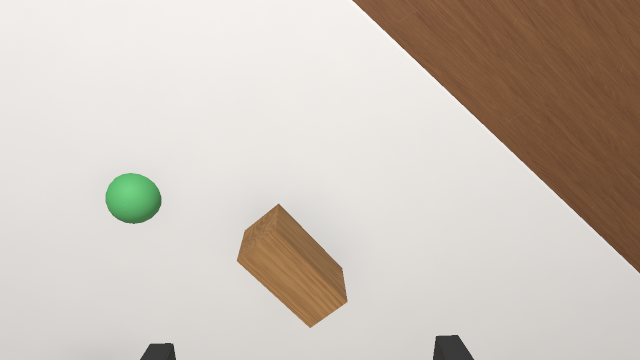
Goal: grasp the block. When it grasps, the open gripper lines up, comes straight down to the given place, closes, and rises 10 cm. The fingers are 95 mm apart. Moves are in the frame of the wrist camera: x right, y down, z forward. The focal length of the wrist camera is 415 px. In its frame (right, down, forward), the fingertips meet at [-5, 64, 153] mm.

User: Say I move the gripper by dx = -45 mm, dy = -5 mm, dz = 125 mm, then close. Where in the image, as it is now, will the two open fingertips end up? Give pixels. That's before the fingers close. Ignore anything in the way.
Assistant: [173, 269] and [316, 266]

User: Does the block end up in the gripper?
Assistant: No

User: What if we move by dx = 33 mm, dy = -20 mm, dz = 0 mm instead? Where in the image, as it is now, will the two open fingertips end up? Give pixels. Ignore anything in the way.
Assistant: [265, 301] and [521, 295]

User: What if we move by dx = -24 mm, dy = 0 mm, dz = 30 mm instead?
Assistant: [143, 328] and [360, 322]

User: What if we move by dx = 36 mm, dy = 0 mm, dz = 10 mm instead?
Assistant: [278, 346] and [518, 339]

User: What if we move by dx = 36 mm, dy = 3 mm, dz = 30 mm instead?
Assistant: [281, 333] and [495, 327]

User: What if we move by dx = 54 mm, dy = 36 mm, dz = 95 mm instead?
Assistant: [321, 350] and [479, 345]
